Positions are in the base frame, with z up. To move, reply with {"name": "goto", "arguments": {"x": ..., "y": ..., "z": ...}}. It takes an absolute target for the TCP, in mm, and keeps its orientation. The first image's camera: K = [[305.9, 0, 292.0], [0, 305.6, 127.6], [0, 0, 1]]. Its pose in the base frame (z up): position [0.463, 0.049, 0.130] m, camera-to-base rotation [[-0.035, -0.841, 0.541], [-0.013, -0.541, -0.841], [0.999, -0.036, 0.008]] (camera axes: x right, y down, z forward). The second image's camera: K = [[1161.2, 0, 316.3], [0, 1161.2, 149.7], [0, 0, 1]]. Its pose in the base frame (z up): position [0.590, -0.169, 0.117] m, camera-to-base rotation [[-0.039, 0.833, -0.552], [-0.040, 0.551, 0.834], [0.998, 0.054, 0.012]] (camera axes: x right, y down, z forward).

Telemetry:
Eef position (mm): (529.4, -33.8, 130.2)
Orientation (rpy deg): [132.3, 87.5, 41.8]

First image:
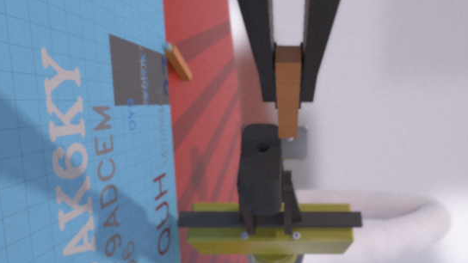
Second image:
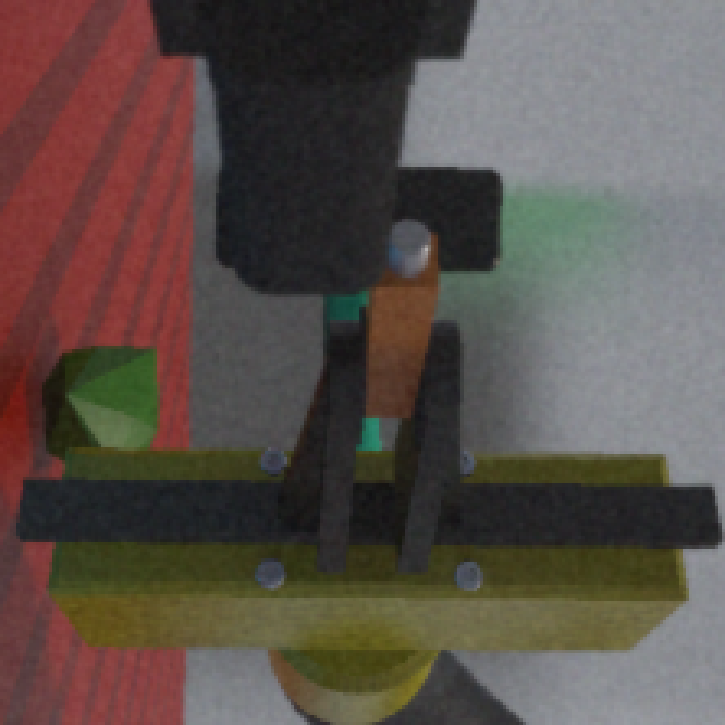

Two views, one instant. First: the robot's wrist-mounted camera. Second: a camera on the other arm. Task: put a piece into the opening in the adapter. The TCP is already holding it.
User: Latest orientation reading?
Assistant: [132.3, 87.5, 41.8]

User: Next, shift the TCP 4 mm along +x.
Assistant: {"name": "goto", "arguments": {"x": 533.4, "y": -33.8, "z": 130.2}}

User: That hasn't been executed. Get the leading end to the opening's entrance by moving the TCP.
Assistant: {"name": "goto", "arguments": {"x": 526.4, "y": -36.0, "z": 119.9}}
